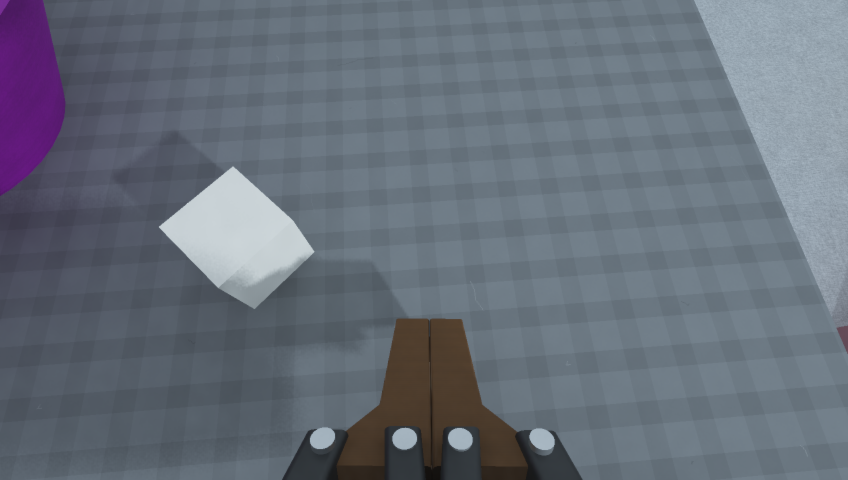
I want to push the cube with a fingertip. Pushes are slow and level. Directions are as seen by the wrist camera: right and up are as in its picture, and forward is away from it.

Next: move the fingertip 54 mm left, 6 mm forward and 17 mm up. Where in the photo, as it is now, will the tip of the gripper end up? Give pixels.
[244, 274]

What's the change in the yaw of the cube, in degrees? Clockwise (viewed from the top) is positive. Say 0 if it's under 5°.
32

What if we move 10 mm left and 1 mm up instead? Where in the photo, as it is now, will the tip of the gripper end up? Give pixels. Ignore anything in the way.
[391, 334]

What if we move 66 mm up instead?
[428, 100]

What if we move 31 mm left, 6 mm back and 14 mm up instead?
[311, 289]
